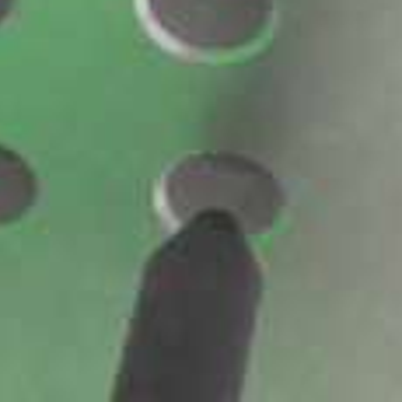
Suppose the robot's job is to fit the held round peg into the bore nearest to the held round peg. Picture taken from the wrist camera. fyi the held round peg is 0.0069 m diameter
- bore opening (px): [221, 202]
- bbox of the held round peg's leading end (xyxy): [192, 208, 238, 241]

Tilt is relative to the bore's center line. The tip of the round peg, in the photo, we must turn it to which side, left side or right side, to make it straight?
right

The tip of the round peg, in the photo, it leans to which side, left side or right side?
left
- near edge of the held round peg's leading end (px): [220, 209]
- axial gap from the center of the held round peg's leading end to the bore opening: 2 mm

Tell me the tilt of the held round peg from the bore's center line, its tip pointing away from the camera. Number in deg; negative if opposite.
-1

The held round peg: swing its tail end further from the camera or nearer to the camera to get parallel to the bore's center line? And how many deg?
1 degree nearer
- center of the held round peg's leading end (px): [215, 225]
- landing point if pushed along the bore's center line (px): [221, 203]
